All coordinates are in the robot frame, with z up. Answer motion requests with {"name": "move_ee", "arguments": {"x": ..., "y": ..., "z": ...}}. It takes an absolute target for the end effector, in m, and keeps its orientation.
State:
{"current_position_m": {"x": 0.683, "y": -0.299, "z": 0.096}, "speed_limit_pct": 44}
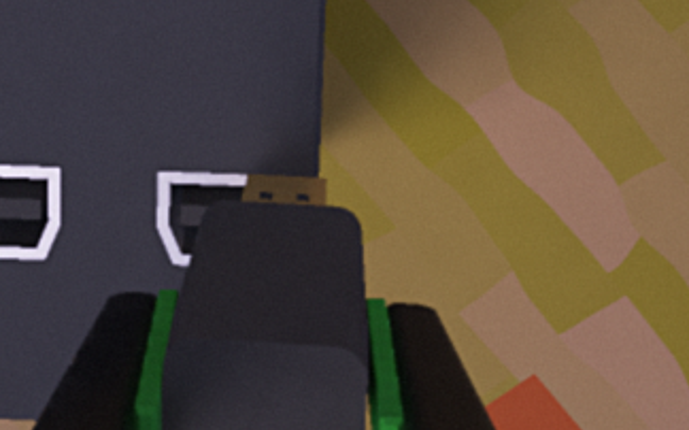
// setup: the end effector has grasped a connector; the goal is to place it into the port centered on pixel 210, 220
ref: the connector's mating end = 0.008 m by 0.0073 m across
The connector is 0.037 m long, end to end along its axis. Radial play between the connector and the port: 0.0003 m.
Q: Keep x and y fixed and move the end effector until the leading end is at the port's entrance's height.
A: {"name": "move_ee", "arguments": {"x": 0.683, "y": -0.299, "z": 0.095}}
